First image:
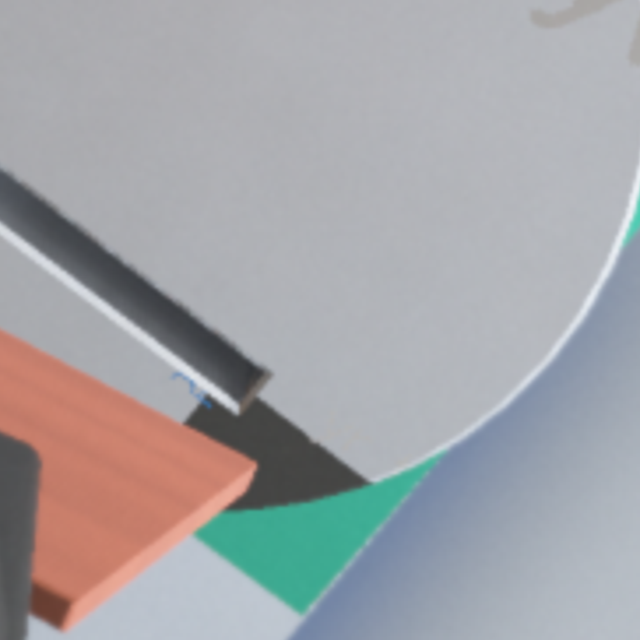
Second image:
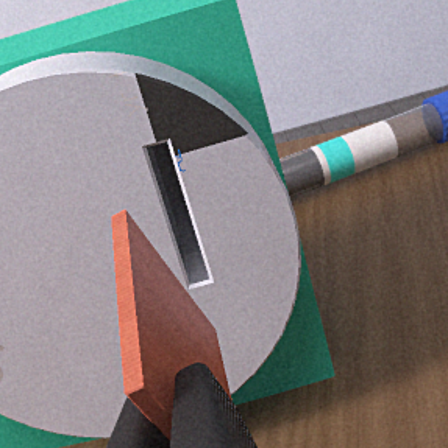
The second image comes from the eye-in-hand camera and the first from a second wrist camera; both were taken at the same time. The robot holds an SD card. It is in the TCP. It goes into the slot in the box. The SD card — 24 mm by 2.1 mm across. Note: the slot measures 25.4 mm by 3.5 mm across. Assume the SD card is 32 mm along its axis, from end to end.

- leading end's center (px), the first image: (92, 392)
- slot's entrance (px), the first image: (117, 288)
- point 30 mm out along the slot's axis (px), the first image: (24, 417)
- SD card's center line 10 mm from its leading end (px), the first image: (33, 425)
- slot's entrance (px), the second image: (179, 216)
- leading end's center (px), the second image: (166, 275)
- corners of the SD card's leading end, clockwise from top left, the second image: (111, 215), (125, 208), (215, 328), (202, 334)
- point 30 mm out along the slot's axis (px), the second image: (189, 303)
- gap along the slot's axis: 0.0253 m
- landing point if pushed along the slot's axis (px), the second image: (161, 207)
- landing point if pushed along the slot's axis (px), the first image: (162, 286)
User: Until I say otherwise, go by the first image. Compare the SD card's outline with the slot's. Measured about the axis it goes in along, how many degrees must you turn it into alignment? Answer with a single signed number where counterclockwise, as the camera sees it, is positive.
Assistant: -14 degrees
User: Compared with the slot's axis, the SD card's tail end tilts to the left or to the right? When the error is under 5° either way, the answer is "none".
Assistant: left
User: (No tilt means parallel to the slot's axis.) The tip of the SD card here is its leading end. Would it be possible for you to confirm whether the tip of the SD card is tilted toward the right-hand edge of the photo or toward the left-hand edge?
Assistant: It is tilted toward the right-hand edge.
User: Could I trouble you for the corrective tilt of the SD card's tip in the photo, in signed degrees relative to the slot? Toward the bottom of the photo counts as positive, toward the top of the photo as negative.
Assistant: -7°
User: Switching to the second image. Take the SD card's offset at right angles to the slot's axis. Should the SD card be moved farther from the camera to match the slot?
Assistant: Yes
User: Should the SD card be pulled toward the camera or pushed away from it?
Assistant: pushed
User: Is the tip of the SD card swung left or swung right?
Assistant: It's swung left.
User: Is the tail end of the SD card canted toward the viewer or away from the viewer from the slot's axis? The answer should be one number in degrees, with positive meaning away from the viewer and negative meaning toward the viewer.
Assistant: +11
